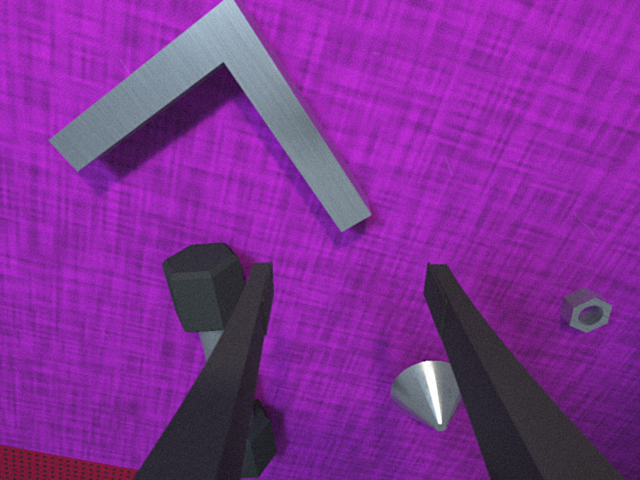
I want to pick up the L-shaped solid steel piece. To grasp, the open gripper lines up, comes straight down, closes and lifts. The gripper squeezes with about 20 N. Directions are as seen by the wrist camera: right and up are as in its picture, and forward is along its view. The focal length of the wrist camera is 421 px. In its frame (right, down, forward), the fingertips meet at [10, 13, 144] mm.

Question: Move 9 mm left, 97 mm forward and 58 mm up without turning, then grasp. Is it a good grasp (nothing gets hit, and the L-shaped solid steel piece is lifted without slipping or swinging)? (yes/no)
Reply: no

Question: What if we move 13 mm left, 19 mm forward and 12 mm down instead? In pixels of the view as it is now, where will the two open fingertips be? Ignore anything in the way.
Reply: [245, 302] and [379, 303]

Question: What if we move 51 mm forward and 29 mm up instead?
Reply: [284, 205] and [396, 205]

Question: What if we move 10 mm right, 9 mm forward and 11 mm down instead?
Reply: [302, 304] and [444, 305]

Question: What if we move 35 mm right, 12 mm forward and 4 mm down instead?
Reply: [371, 285] and [511, 286]

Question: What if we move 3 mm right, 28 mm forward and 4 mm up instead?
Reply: [287, 260] and [414, 261]

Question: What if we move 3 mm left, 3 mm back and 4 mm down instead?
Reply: [264, 290] and [419, 291]

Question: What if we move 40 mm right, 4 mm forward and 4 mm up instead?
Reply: [389, 264] and [536, 265]
